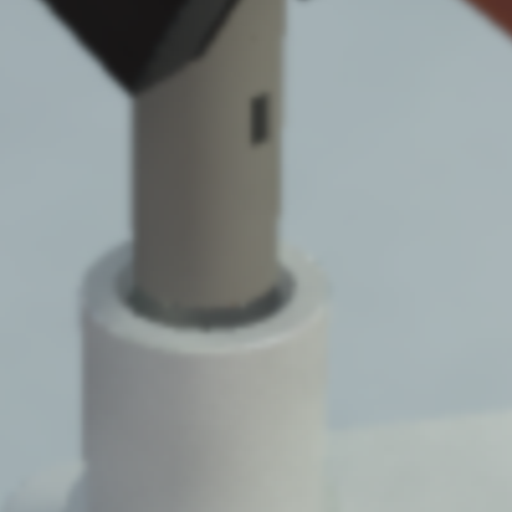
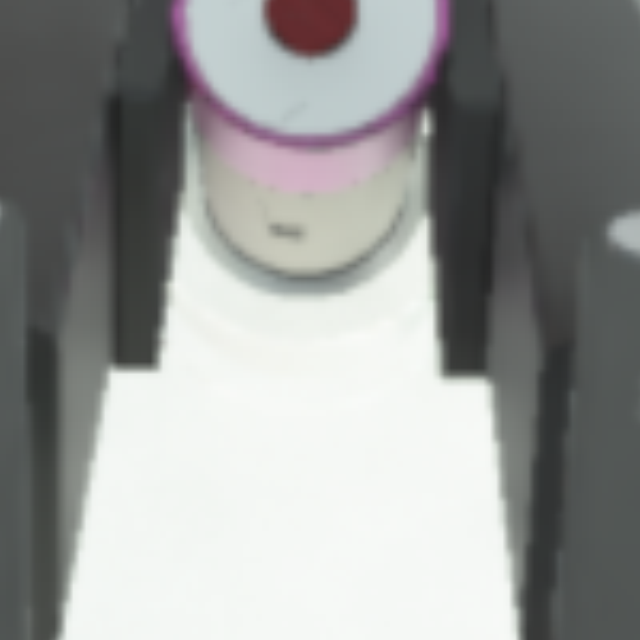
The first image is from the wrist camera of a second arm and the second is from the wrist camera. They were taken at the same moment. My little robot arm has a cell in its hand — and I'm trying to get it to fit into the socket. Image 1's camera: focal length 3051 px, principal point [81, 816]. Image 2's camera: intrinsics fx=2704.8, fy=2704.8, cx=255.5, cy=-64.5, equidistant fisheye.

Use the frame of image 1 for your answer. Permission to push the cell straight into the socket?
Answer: Yes. It's lined up and straight, so push it straight in.
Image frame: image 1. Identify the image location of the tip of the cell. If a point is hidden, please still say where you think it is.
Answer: [205, 275]
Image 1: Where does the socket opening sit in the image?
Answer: [205, 285]
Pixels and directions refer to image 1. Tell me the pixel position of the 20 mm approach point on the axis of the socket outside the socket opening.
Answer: [207, 96]
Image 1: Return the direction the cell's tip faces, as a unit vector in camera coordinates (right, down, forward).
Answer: [0.02, 0.77, 0.63]
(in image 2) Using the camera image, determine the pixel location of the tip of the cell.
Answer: [305, 171]
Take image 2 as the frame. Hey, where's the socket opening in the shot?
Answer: [304, 173]
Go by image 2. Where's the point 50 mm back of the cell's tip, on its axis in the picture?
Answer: [311, 13]
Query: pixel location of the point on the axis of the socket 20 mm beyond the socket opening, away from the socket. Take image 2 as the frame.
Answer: [306, 122]
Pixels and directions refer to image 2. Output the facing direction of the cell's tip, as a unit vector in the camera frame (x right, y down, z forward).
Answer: [0.01, 0.25, 0.97]
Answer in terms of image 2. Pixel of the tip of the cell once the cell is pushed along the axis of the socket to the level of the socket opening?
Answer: [304, 174]
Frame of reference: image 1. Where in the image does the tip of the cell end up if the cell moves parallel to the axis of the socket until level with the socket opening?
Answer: [205, 285]
